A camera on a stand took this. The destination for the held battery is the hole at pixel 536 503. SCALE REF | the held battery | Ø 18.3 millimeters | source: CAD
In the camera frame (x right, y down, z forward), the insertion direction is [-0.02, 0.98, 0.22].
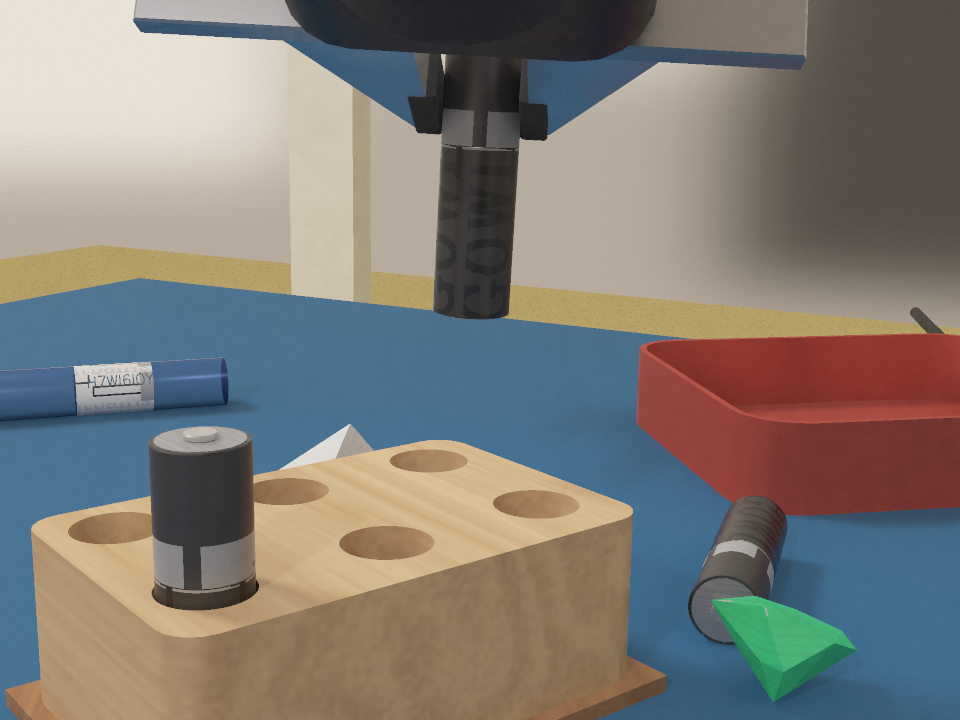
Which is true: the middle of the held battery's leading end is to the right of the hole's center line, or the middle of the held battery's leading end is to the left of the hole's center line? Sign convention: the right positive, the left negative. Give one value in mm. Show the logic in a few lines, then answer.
Tip at [470, 312], hole at [536, 503]
Gap along the axis ≈ 37.7 mm
Pushed straight in, it lands at [468, 463]
Its miss has a component of 68.2 px to the left
Scale that way ≈ 4.25 px/mm
Offset = 68.2 / 4.25 = 16.0 mm
Answer: -16.0

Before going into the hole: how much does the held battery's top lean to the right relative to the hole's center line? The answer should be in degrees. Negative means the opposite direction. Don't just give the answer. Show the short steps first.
Tip at [470, 312]
50 mm back along its center line: [482, 100]
If it were straight, that would be at [473, 100]
The difference has a component of 8.8 px to the right
At about 4.31 px/mm, that's 8.8 / 4.31 = 2.0 mm
Its top leans asin(2.0 / 50) = 2° that way, so its tip points to the left
Answer: 2

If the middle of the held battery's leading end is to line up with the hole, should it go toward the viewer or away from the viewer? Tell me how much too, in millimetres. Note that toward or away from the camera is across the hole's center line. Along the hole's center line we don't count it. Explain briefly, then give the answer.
Tip at [470, 312], hole at [536, 503]
Gap along the axis ≈ 37.7 mm
Pushed straight in, it lands at [468, 463]
Its miss has a component of 39.3 px away from the viewer
Scale that way ≈ 1.32 px/mm
Offset = 39.3 / 1.32 = 29.8 mm
Answer: Toward, 29.8 mm
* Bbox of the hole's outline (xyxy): [492, 490, 579, 518]
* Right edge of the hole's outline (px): [579, 504]
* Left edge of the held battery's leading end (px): [432, 310]
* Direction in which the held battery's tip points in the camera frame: [-0.06, 0.97, 0.22]
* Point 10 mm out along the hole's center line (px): [537, 461]
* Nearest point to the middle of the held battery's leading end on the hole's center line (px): [540, 338]
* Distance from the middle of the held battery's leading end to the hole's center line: 33.7 mm
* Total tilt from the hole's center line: 2°
